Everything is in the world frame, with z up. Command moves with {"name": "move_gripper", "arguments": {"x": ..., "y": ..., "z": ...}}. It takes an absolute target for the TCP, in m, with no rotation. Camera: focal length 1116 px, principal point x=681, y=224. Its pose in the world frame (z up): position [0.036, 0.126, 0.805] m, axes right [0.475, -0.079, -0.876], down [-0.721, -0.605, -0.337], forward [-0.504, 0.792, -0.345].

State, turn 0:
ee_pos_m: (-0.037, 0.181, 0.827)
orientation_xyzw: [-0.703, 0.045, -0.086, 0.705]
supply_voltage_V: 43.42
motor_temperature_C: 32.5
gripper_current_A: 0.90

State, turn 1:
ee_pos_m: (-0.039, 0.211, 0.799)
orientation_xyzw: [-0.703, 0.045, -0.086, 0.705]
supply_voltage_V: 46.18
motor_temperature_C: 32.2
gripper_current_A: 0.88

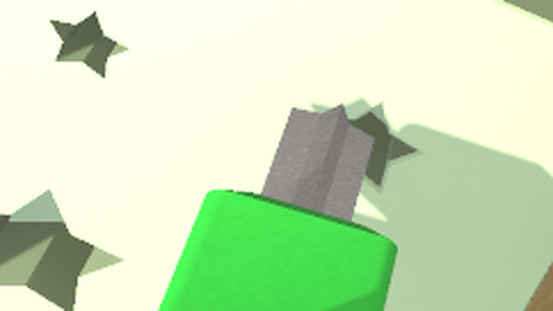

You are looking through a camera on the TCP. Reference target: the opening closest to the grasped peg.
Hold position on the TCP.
{"name": "move_gripper", "arguments": {"x": -0.039, "y": 0.211, "z": 0.799}}
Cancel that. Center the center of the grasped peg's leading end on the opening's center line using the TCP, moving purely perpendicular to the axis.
{"name": "move_gripper", "arguments": {"x": -0.041, "y": 0.211, "z": 0.795}}
